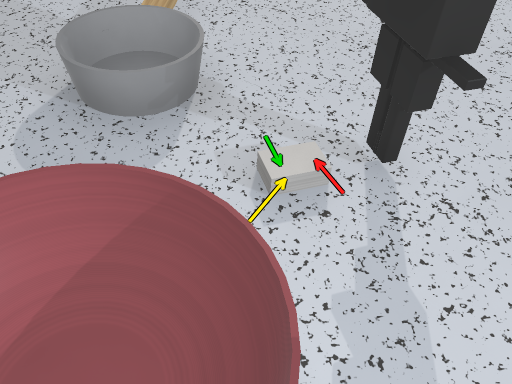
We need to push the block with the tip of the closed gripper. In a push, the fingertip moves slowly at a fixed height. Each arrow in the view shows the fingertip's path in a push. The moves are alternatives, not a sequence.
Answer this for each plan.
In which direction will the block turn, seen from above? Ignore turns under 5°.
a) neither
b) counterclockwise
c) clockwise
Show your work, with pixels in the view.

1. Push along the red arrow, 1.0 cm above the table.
Center of mass: [293, 167]
Path: [342, 192] to [316, 160]
Looking along the push, its line passes 1.7 cm right of the center of mass.
Pushing on the right turns it counterclockwise.
Answer: b

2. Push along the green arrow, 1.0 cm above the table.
Center of mass: [293, 167]
Path: [265, 137] to [280, 164]
Looking along the push, its line passes 0.8 cm right of the center of mass.
Pushing on the right turns it counterclockwise.
Answer: b
